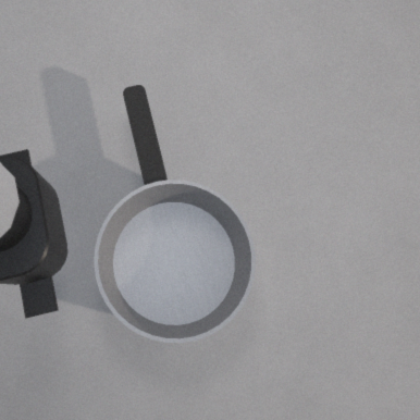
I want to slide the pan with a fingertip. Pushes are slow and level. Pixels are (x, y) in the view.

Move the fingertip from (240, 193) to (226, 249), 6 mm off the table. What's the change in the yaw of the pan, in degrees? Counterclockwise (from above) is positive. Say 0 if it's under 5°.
-24
